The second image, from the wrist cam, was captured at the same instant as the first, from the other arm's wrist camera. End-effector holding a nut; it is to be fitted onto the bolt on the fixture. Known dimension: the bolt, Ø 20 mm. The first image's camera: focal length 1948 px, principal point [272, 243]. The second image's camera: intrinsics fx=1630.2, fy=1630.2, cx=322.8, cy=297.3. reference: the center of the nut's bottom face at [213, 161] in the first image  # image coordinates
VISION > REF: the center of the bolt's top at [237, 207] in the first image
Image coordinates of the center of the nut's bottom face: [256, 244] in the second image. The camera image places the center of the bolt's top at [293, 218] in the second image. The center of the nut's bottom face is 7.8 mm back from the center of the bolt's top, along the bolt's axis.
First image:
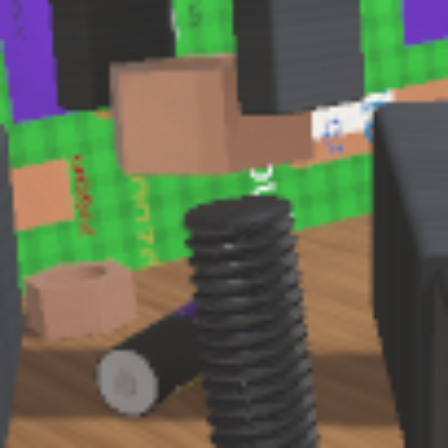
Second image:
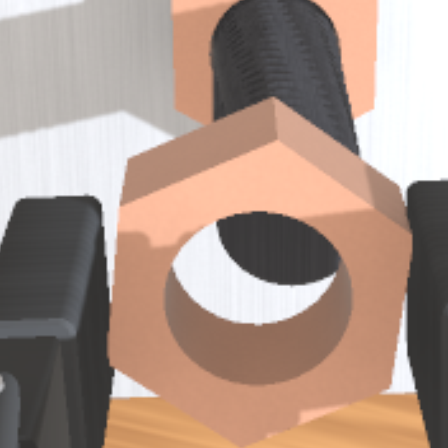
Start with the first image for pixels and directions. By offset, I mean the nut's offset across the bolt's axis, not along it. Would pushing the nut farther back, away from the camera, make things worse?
Yes
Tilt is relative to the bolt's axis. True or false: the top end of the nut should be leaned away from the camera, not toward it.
False
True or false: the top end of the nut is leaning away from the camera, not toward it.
True
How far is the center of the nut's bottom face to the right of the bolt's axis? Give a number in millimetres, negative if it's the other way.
-3
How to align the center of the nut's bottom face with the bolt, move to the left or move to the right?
right
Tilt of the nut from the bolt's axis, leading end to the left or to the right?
left
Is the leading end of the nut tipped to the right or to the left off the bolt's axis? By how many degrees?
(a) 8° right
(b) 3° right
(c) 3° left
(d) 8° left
c
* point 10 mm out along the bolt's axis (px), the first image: [230, 150]
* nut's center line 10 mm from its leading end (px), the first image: [209, 103]
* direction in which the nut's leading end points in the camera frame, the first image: [0.06, 0.98, 0.17]
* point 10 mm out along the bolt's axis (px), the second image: [297, 254]
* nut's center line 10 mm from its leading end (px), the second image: [257, 276]
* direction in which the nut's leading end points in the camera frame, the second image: [-0.05, -0.39, 0.92]
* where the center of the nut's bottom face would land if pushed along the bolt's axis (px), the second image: [254, 217]
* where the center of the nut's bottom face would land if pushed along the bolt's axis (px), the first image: [218, 205]
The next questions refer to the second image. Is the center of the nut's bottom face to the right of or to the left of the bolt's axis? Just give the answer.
left
